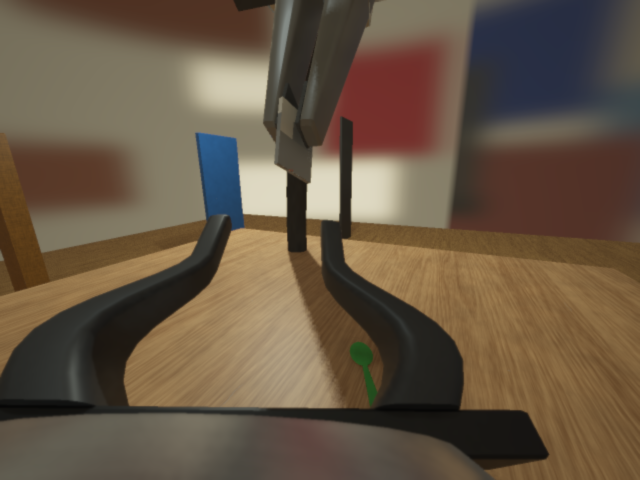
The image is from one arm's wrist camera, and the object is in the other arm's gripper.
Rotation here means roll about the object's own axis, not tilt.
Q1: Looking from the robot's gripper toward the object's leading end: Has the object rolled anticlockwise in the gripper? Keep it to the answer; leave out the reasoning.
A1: No
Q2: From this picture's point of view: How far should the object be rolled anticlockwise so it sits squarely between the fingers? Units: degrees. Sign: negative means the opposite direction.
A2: -19
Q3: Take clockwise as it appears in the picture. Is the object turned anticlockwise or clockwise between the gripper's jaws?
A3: Anticlockwise
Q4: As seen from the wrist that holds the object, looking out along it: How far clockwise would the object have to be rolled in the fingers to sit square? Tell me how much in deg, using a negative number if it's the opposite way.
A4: -19
